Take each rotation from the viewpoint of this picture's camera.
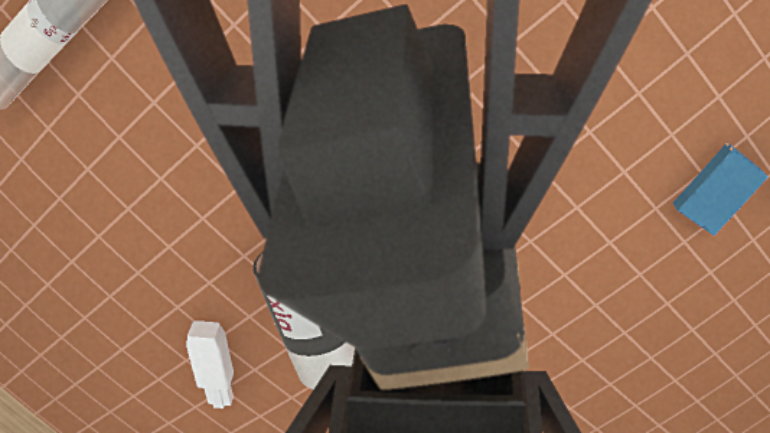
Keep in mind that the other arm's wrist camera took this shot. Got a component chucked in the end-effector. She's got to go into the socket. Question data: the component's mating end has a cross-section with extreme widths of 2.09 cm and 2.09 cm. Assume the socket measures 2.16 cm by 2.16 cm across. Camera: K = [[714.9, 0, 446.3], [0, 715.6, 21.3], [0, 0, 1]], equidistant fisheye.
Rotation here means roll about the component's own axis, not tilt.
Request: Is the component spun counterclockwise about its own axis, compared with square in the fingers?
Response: yes
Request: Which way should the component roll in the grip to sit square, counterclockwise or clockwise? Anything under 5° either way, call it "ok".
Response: ok
